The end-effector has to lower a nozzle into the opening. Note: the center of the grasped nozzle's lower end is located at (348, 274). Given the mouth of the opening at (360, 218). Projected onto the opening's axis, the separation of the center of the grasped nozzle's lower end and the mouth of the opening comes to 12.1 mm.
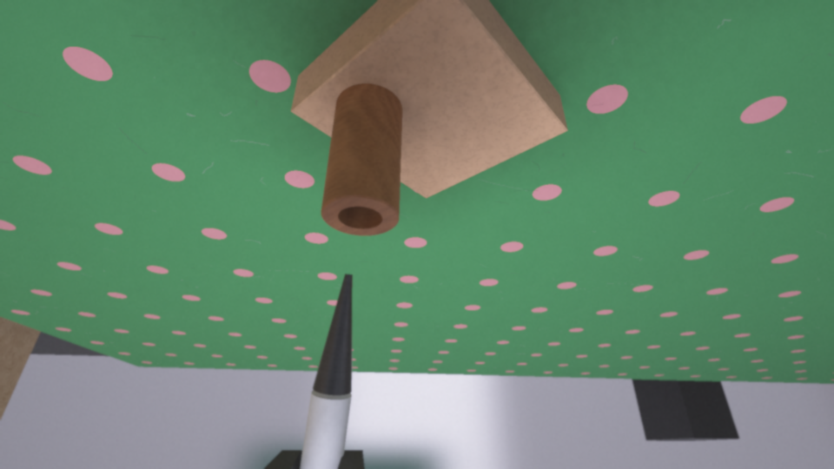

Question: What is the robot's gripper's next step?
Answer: Swing the nozzle's tail end 3 deg right and 23 deg towards the camera, pivoting on its leading end. Move the nozzle 0.17 cm right and 0.84 cm towards the camera. Then slide it straight in.
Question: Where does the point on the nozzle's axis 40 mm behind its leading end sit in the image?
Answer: (325, 434)
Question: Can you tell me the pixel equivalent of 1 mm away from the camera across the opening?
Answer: 2.0
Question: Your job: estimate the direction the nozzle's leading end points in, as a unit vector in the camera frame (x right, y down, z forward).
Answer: [0.12, -0.99, 0.11]
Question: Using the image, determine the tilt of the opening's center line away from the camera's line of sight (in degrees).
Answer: 60 deg
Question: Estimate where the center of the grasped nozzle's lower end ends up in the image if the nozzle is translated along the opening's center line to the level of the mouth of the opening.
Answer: (352, 233)
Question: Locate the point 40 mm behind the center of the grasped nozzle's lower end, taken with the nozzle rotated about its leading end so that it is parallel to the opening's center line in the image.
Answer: (332, 449)
